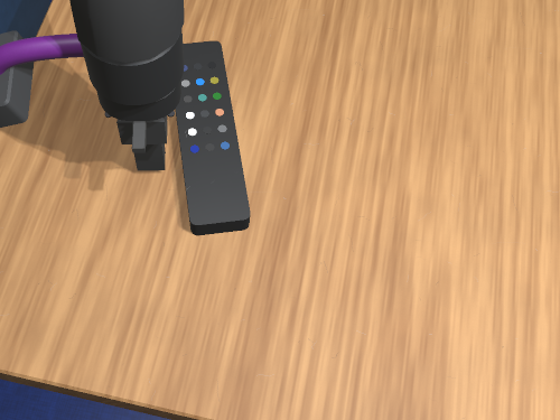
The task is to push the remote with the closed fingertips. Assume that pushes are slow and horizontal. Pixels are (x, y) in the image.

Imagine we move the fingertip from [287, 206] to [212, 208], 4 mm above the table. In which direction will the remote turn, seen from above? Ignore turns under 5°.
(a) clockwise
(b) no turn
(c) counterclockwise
a
